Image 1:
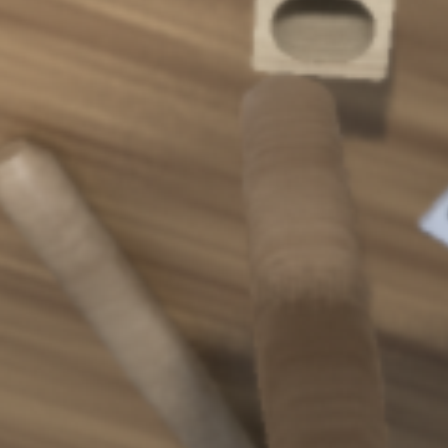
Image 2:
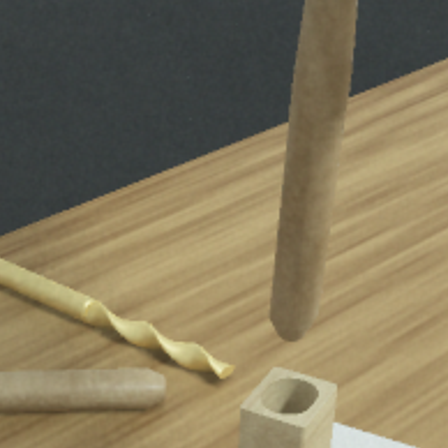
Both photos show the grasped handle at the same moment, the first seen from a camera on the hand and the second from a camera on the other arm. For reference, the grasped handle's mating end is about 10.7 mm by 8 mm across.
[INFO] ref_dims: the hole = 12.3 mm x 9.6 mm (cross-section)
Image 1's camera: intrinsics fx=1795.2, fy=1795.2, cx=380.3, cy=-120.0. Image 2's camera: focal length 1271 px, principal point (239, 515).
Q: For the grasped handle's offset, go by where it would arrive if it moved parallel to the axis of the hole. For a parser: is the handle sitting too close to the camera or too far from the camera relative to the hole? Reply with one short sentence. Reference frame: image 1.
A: It is too far from the camera.
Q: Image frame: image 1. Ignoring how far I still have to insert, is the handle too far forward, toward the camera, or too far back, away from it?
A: It's too far back.
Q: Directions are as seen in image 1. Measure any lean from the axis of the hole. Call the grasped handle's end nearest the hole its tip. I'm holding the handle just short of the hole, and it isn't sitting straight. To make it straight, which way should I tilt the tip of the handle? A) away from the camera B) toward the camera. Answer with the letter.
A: B
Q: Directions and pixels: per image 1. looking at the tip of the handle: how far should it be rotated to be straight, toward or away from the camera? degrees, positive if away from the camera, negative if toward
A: -4.2°
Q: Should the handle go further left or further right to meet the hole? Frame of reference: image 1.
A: right
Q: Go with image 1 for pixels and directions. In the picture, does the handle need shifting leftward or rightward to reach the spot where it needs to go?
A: It needs shifting rightward.
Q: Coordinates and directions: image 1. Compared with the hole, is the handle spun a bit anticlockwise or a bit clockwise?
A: anticlockwise
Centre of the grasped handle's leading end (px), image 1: (285, 93)
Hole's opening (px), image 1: (323, 28)
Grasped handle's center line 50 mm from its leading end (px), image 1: (320, 380)
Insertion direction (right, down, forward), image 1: [0.00, -0.45, 0.89]
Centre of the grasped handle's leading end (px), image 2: (292, 330)
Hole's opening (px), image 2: (289, 396)
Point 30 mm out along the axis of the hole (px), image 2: (301, 247)
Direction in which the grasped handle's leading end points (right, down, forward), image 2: [-0.06, 0.69, 0.72]
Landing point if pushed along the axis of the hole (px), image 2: (287, 383)
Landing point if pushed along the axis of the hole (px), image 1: (289, 40)
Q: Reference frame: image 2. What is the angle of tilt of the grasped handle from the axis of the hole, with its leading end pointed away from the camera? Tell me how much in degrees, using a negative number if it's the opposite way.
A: 7.0
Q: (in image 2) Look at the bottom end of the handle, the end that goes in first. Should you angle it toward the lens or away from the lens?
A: toward
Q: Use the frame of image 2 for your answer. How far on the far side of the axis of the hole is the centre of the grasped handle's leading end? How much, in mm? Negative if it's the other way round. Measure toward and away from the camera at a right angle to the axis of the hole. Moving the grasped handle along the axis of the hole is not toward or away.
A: 4
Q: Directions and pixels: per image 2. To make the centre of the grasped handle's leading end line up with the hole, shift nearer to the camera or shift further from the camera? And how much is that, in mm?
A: Nearer, 4 mm
